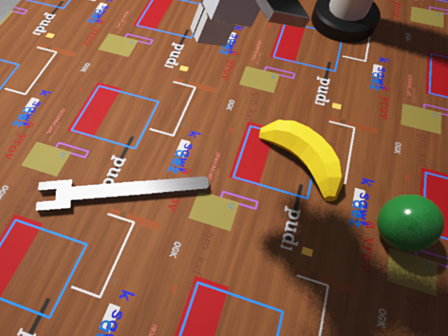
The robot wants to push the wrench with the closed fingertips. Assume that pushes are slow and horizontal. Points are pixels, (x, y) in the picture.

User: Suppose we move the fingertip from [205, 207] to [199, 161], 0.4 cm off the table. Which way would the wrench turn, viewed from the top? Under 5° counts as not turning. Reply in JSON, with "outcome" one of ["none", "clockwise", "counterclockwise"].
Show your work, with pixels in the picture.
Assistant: In the picture, it goes mostly up.
The center of mass is at [116, 191].
The push's line passes right of the center of mass.
Pushing up, right of the center of mass, turns it counterclockwise.
Answer: {"outcome": "counterclockwise"}
